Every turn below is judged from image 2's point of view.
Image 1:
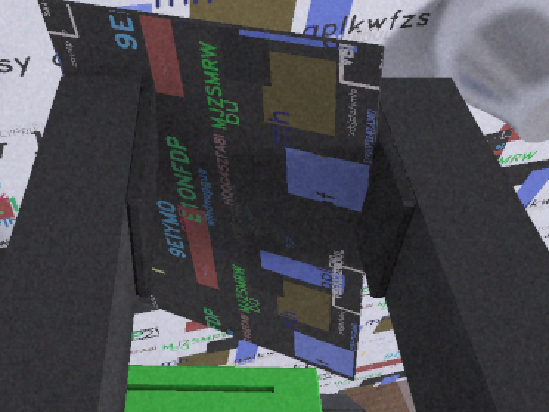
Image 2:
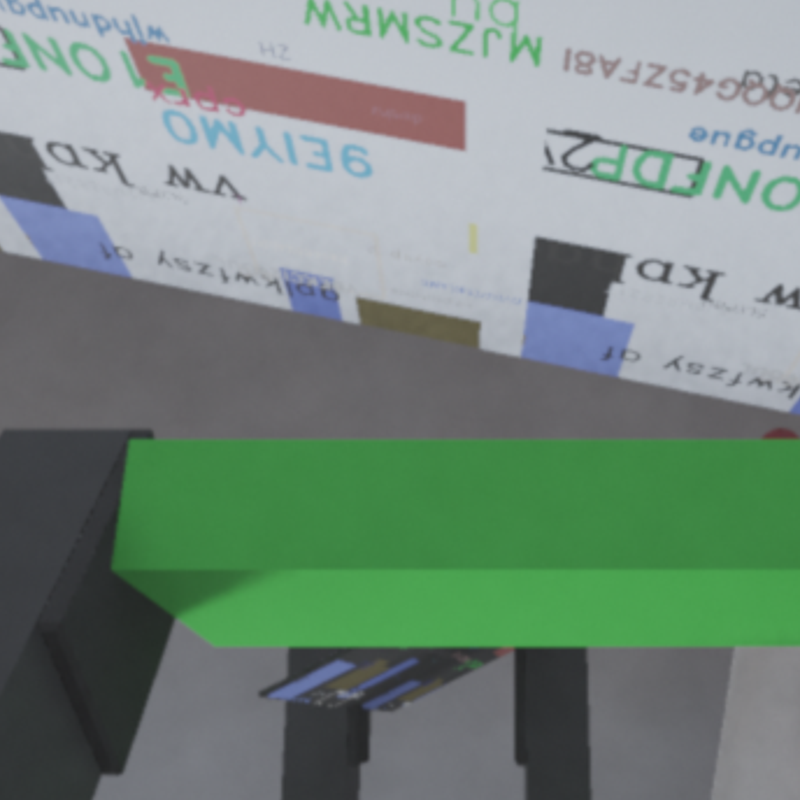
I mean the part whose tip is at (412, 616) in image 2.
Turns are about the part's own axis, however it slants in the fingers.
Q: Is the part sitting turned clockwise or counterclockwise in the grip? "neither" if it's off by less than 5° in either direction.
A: counterclockwise
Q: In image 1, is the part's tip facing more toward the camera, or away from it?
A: away
